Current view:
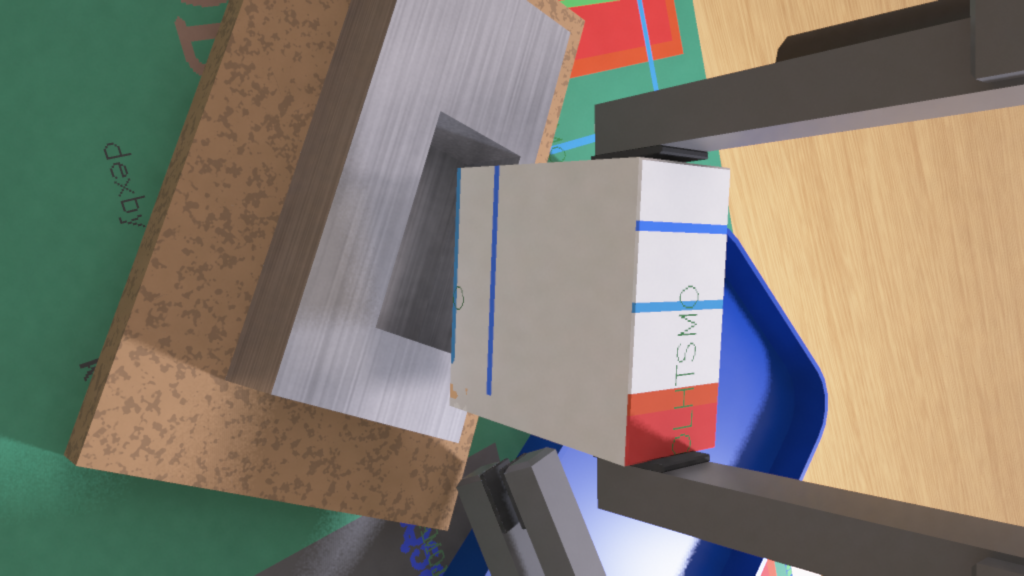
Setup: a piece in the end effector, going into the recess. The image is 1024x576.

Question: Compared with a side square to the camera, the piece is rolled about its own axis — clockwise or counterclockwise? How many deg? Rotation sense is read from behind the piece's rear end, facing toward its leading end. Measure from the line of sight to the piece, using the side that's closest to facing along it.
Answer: 7 deg counterclockwise

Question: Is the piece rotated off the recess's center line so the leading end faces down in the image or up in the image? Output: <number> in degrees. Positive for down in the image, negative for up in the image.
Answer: -3

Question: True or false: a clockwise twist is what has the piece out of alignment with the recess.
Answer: False

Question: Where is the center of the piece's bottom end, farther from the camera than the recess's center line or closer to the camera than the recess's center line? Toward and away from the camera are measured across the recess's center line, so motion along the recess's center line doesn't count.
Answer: closer

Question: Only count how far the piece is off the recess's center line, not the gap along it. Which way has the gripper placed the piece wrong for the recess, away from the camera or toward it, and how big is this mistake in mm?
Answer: Toward the camera, 1 mm.

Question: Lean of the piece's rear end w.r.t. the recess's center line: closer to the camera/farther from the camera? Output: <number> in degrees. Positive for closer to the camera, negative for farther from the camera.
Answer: 1
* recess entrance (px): (452,236)
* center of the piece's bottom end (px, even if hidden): (496,287)
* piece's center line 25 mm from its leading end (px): (564,296)
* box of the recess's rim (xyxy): [375, 110, 520, 358]
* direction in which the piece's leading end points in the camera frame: [-0.61, -0.08, 0.79]
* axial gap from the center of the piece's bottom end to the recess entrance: 20 mm
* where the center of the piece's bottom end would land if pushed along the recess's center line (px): (449,285)
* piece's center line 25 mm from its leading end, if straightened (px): (566,289)
